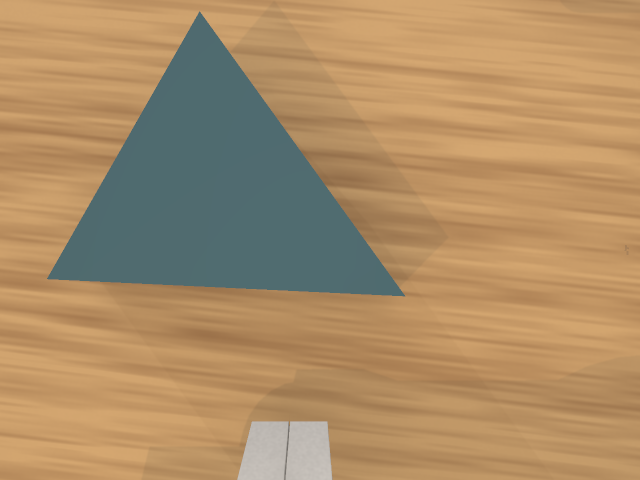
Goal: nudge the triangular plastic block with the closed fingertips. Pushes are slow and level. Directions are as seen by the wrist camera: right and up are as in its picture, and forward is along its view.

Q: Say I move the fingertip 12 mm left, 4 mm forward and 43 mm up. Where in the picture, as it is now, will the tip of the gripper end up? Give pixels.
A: (235, 241)

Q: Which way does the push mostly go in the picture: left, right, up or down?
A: up

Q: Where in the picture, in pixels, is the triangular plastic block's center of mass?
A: (228, 202)

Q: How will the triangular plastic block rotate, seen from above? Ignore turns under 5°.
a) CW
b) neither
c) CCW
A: b

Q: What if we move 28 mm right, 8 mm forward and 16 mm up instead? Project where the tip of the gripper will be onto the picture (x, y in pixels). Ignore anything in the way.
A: (418, 362)

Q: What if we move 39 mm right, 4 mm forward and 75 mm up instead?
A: (476, 92)
